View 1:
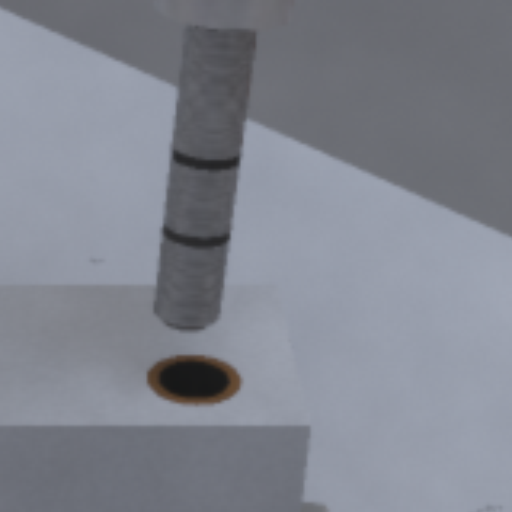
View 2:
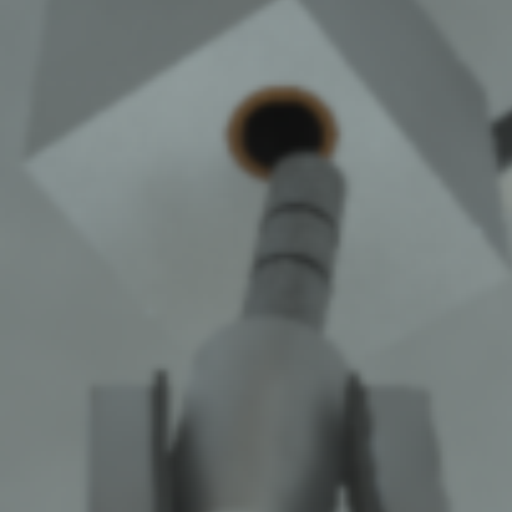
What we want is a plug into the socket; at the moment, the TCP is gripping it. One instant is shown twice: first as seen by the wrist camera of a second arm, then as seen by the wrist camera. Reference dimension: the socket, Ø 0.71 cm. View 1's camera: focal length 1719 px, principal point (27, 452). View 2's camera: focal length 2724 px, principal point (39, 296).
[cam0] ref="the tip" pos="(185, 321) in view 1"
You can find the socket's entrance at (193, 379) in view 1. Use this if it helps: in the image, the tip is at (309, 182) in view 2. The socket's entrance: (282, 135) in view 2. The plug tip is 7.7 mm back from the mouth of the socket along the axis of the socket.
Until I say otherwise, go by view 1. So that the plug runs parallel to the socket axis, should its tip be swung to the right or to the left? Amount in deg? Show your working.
Tip at (185, 321)
20 mm back along its center line: (209, 121)
If it were straight, that would be at (197, 127)
The difference has a component of 12.5 px to the right
At about 11.18 px/mm, that's 12.5 / 11.18 = 1.1 mm
Its tail end leans asin(1.1 / 20) = 3° that way, so its tip points to the left
So: Right, 3°

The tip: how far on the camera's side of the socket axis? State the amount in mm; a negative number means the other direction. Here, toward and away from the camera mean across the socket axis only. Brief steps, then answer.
View 1: tip at (185, 321), socket at (193, 379)
View 2: tip at (309, 182), socket at (282, 135)
Let g be the gap along the axis, d the offset away from view 1's camera, and s the offset to the right in view 1
s ≈ -1.2 mm
In view 1 it looks 5.6 mm out along the axis: 0.85 g + 0.53 d = 5.6
In view 2 it looks 2.1 mm across the axis (right is positive): -0.88 d - 0.48 s = 2.1
Solving: g = 7.7 mm, d = -1.7 mm
So: 1.7

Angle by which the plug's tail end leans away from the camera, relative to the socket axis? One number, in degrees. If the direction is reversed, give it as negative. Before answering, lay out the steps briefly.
If it were straight, the plug would be seen about 60° from end-on
It's seen about 65° from end-on
Its tail end leans 65 - 60 = 5° further from the camera, so its tip points nearer to the camera
So: 5
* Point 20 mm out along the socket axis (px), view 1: (205, 197)
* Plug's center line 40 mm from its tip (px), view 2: (256, 466)
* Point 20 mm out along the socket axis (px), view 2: (283, 259)
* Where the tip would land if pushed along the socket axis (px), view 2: (307, 136)
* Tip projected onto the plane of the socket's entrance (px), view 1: (181, 388)

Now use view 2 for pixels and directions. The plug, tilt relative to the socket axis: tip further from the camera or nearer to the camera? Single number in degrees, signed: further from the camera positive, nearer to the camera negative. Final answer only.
0
